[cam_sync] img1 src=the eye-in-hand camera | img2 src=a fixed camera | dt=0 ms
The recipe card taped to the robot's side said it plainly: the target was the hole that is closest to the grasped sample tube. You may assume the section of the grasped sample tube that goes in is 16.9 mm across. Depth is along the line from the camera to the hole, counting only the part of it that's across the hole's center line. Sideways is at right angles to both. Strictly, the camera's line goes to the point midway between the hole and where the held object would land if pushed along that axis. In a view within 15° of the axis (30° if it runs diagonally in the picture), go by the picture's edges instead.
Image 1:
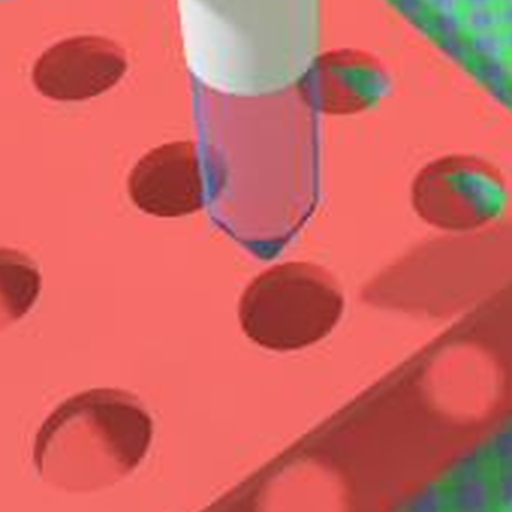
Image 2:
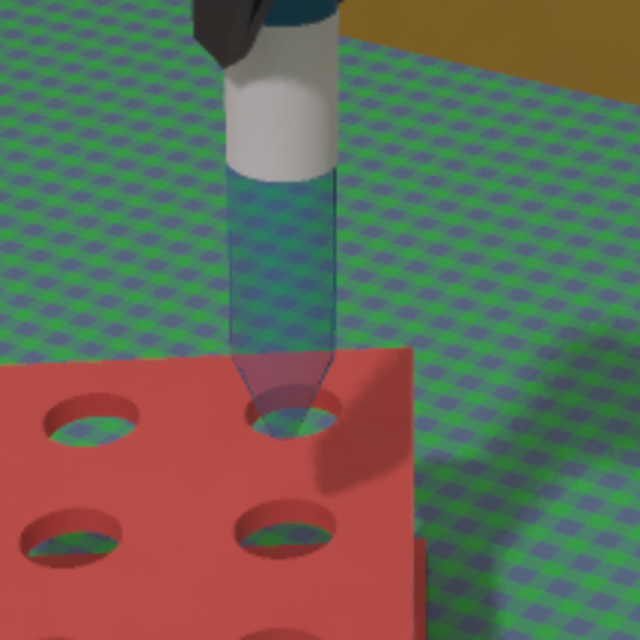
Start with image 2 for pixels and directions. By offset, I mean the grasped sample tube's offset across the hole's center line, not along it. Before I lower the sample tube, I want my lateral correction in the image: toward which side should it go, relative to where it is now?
The left.
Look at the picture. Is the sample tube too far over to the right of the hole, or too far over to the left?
right
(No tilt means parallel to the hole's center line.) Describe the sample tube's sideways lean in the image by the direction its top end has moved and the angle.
Right, 5°
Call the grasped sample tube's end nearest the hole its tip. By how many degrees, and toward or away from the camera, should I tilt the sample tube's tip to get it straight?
3 degrees, away from the camera.
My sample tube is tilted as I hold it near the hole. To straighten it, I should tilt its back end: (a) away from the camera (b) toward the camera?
b
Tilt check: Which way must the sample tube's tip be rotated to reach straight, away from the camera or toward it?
The tip must be rotated 3° away from the camera.
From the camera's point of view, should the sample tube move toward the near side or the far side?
Toward the far side.
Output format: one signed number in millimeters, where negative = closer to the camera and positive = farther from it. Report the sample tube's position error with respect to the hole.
-3.0
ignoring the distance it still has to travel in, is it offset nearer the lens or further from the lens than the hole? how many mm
nearer the lens, 3.0 mm
